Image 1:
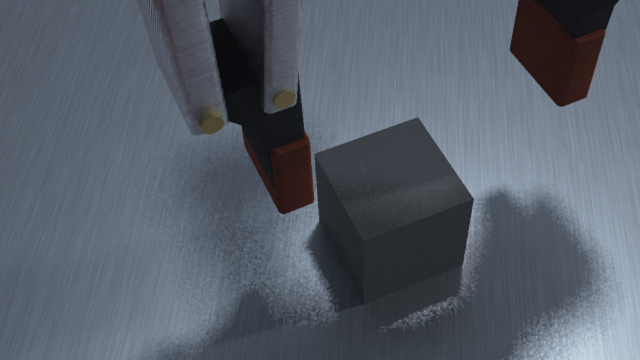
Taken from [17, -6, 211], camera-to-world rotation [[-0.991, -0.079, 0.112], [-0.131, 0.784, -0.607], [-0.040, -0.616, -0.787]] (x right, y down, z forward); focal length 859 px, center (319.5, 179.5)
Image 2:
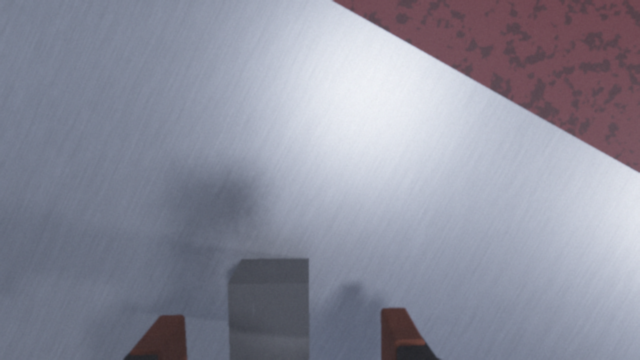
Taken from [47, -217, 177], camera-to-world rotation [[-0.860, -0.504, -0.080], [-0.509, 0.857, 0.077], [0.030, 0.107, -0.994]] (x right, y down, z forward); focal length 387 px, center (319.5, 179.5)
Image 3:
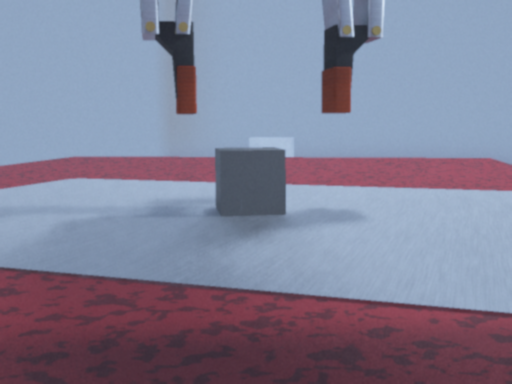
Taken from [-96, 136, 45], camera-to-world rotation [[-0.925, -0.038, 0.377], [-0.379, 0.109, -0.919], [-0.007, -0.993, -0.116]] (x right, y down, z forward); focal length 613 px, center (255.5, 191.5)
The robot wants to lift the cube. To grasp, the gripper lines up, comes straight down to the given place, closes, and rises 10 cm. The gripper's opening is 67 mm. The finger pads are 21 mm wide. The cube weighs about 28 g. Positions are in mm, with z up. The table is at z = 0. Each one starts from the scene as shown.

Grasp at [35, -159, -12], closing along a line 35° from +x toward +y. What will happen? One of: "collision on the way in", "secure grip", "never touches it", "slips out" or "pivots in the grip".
collision on the way in

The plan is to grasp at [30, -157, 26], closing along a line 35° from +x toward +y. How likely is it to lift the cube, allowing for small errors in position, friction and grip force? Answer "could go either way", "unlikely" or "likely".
likely

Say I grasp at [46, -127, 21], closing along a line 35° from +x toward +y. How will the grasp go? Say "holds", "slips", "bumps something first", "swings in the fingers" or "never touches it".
bumps something first

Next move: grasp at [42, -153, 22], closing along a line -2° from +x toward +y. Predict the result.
A finger hits the cube on the way in.

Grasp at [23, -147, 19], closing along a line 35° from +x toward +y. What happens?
It's held firmly, and lifts cleanly.

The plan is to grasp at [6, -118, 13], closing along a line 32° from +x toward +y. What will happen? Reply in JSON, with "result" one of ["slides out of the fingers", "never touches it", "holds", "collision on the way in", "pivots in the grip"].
{"result": "never touches it"}
